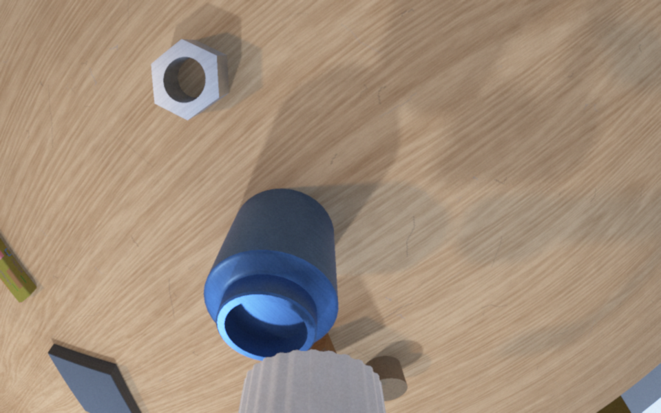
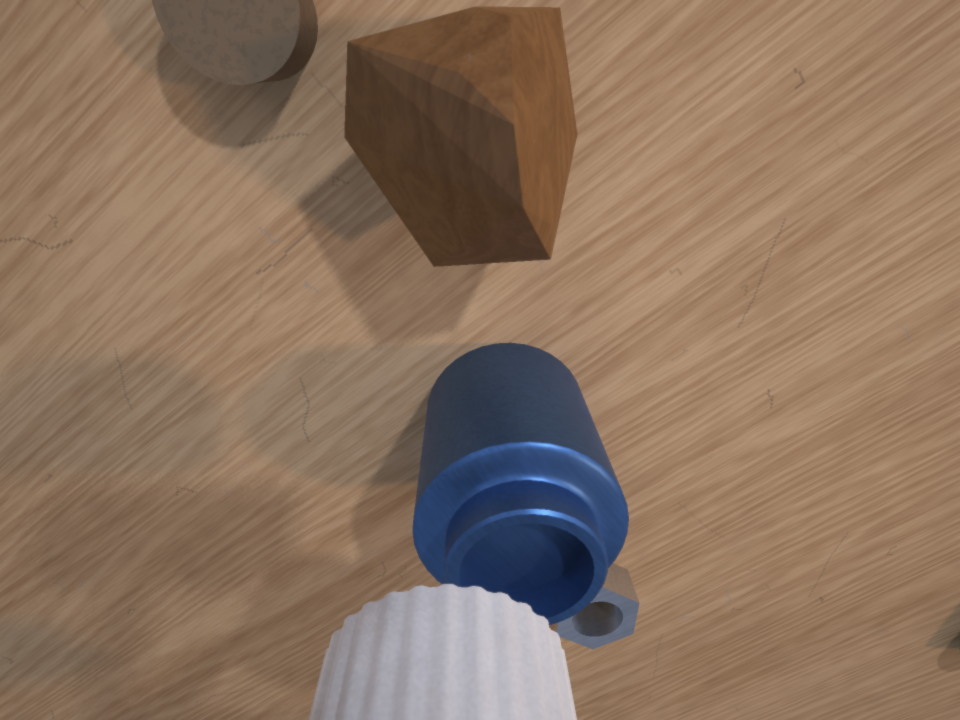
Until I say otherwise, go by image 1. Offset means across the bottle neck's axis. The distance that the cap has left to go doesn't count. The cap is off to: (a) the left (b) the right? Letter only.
b
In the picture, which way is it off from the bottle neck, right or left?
right
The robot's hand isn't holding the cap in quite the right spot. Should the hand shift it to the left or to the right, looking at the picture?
It should shift it to the left.
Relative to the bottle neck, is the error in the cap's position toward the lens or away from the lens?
Away from the lens
